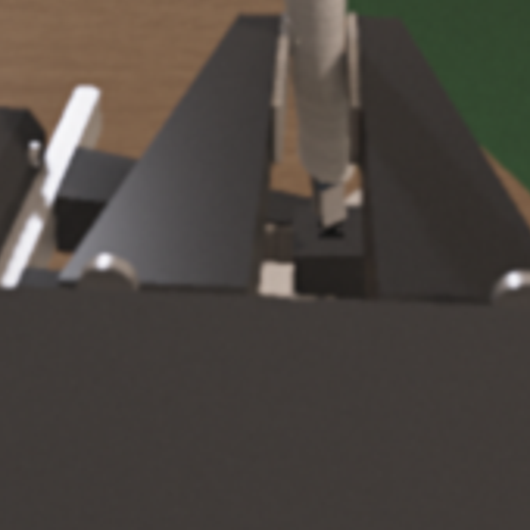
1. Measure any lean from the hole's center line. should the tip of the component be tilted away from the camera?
no
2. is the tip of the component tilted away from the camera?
yes
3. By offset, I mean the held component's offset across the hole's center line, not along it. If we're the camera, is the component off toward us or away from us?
toward us
